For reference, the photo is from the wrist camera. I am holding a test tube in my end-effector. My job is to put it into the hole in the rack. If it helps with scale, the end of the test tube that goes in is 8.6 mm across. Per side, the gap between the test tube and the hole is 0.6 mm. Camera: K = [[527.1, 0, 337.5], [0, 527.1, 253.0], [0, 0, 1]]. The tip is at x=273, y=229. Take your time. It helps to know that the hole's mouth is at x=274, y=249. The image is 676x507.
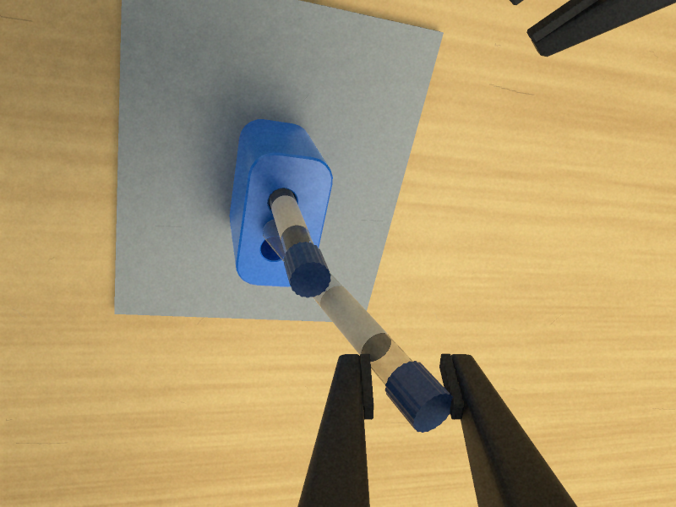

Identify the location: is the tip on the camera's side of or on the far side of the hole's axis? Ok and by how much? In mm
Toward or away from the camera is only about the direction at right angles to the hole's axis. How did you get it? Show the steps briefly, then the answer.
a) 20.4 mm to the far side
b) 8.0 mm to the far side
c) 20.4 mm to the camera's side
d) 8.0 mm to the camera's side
Tip at x=273, y=229, hole at x=274, y=249
Gap along the axis ≈ 1.1 mm
Pushed straight in, it lands at x=273, y=228
Its miss has a component of 20.4 px towards the camera
Scale that way ≈ 2.55 px/mm
Offset = 20.4 / 2.55 = 8.0 mm
=> d

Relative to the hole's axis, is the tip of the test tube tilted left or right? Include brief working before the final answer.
Tip at x=273, y=229
50 mm back along its center line: x=343, y=309
If it were straight, that would be at x=297, y=314
The difference has a component of 46.1 px right
At about 3.78 px/mm, that's 46.1 / 3.78 = 12.2 mm
Its tail end leans asin(12.2 / 50) = 14° that way, so its tip points left
=> Left

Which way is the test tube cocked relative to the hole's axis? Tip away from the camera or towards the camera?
Towards

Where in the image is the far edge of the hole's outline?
x=277, y=260

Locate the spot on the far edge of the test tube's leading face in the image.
x=275, y=239

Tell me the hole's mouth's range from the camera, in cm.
18.6 cm

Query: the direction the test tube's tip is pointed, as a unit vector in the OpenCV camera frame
[-0.47, -0.47, 0.75]

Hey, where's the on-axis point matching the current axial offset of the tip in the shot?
x=275, y=250

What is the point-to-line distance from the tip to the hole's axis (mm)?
8.1 mm
